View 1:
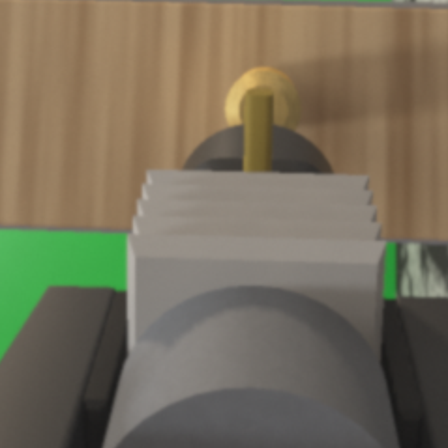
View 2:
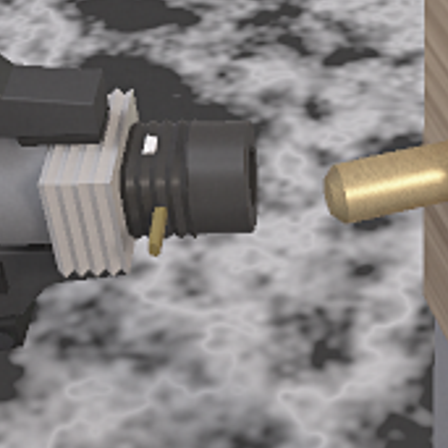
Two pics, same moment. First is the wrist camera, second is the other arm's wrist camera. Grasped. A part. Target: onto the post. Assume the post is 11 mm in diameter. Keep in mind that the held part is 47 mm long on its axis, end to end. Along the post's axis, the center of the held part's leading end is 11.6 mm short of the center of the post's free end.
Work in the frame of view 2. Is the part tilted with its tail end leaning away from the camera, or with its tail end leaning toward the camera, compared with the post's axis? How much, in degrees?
Away, 15 degrees
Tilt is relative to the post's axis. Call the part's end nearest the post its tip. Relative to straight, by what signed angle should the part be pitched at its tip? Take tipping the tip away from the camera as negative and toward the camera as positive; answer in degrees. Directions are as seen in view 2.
-15°
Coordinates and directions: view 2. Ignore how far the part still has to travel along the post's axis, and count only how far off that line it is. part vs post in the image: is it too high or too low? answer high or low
high
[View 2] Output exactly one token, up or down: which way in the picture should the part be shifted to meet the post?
down
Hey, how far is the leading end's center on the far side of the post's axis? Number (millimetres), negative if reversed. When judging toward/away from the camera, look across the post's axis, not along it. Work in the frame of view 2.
7.7
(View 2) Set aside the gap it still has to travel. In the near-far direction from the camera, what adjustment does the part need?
Move it nearer the camera.
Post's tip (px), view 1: (263, 110)
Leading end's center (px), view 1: (257, 198)
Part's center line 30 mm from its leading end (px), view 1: (253, 361)
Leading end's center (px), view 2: (252, 176)
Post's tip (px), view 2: (328, 196)
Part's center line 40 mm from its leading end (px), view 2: (38, 182)
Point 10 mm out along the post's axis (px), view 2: (275, 208)
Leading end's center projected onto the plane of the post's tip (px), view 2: (312, 163)
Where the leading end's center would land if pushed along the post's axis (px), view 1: (258, 183)
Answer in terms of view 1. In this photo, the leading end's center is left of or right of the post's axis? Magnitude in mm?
Left, 0.6 mm
